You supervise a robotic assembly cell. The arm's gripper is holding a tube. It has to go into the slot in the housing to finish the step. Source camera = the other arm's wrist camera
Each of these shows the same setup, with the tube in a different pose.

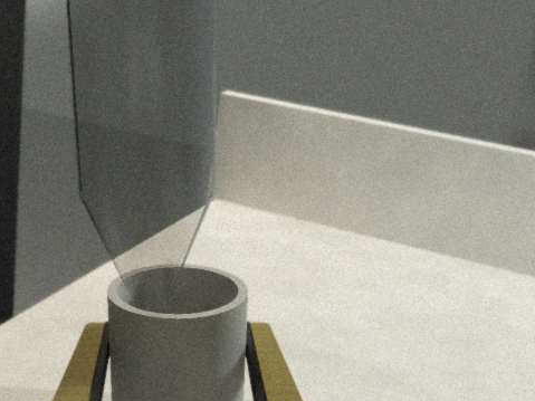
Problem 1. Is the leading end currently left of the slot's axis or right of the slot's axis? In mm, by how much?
left, 5.0 mm

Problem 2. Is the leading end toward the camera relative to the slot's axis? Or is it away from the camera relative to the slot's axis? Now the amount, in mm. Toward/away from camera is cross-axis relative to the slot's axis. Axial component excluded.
toward, 12.4 mm

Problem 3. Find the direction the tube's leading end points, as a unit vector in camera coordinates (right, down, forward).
[0.02, 0.91, 0.41]

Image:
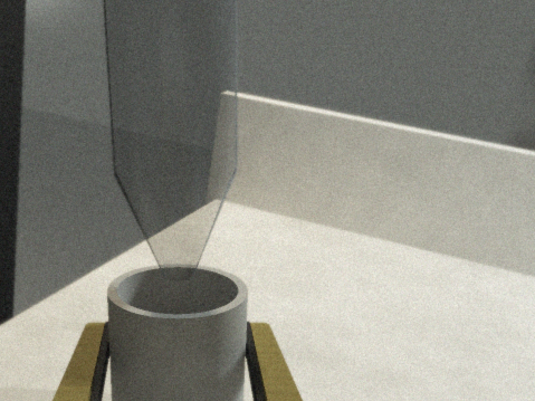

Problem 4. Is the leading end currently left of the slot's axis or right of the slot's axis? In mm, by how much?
right, 0.3 mm

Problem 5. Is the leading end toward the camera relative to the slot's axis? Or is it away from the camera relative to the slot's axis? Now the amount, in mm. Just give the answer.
away, 2.2 mm

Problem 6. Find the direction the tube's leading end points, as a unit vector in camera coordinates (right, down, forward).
[0.03, 0.92, 0.39]
